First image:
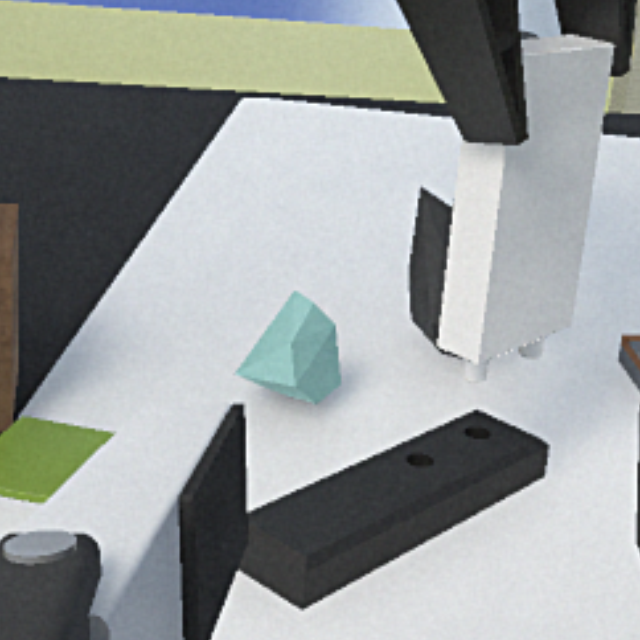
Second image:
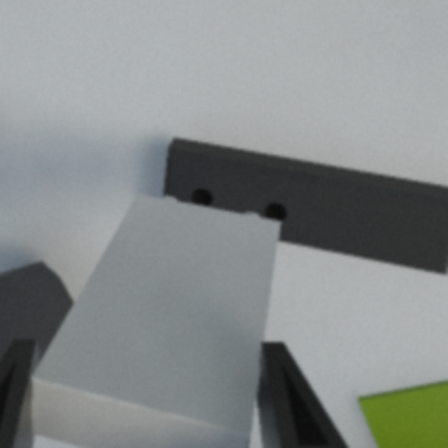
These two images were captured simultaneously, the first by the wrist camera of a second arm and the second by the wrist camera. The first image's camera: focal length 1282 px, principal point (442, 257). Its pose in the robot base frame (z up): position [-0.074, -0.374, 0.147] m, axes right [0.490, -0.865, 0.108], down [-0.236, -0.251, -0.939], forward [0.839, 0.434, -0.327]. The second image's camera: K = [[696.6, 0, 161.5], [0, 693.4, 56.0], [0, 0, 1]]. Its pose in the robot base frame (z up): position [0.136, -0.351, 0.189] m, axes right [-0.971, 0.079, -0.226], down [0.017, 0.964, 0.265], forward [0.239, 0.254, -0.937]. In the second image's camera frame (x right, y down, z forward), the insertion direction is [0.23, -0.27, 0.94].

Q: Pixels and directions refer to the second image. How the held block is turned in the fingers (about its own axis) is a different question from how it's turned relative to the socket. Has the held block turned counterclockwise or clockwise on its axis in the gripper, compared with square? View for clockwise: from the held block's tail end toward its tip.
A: Clockwise
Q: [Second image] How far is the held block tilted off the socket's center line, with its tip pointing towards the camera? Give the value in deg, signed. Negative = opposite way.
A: 0
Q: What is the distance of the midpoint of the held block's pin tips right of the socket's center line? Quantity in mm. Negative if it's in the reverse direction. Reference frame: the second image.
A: -7
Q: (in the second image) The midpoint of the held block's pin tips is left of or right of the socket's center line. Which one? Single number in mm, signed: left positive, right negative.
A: 7
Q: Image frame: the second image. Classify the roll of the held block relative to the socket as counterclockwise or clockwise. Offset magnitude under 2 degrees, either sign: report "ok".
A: ok
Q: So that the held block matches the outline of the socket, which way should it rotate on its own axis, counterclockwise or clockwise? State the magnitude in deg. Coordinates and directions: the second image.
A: 0 degrees
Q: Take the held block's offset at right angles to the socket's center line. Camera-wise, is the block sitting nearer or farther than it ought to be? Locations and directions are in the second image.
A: nearer
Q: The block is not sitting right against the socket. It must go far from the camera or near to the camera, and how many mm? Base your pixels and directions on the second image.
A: Far from the camera, by 7 mm.
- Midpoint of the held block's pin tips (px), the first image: (502, 366)
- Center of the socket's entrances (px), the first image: (449, 446)
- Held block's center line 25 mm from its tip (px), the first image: (516, 261)
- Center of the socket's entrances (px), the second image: (238, 205)
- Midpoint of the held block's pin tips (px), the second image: (210, 213)
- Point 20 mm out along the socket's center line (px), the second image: (228, 241)
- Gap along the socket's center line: 21 mm
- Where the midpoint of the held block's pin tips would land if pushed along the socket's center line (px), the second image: (222, 177)
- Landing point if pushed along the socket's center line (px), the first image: (491, 451)
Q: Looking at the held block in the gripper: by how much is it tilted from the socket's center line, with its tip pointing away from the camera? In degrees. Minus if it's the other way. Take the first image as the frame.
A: 0
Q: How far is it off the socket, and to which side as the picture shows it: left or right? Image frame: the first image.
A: 10 mm to the right
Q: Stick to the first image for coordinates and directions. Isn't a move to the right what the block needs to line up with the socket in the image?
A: No
